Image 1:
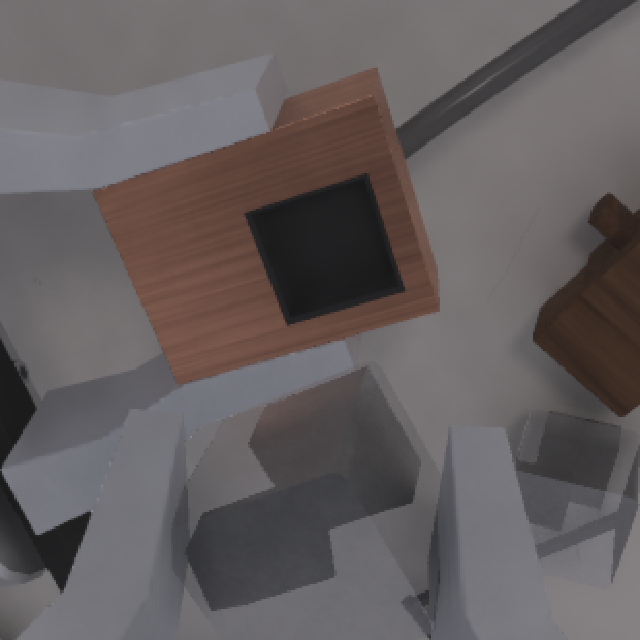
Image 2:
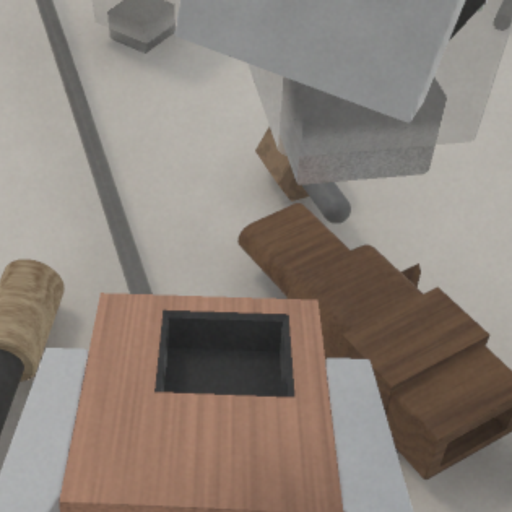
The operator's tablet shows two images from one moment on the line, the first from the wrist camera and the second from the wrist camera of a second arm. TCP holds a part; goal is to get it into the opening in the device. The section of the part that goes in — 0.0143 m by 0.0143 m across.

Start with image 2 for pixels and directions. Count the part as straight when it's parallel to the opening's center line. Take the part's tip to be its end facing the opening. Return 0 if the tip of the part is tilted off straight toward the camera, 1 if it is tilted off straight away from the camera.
1
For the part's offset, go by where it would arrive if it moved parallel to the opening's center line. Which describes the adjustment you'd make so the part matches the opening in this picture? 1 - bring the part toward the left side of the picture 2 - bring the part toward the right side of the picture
1
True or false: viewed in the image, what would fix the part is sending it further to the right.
False
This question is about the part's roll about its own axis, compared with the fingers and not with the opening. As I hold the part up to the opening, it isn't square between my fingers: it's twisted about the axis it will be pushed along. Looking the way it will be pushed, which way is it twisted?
Counterclockwise
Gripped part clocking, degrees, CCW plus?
+32°
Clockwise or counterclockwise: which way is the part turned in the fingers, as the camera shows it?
counterclockwise
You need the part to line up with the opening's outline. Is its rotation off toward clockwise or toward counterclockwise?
It's off toward counterclockwise.
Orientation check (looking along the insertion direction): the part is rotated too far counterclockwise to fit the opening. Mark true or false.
True
